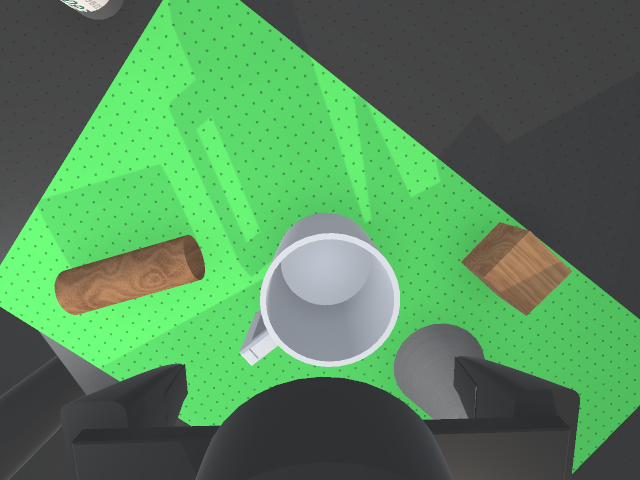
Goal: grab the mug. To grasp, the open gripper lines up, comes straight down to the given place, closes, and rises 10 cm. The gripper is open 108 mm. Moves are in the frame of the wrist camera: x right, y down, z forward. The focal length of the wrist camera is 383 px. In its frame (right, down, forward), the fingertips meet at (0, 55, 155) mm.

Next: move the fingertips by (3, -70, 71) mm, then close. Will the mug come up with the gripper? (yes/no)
no

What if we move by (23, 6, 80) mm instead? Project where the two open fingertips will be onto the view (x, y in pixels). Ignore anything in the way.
(269, 342) and (446, 337)

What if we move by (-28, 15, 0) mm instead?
(116, 415) and (384, 408)

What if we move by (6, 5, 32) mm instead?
(222, 366) and (444, 360)

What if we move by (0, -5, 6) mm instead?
(192, 362) and (448, 355)
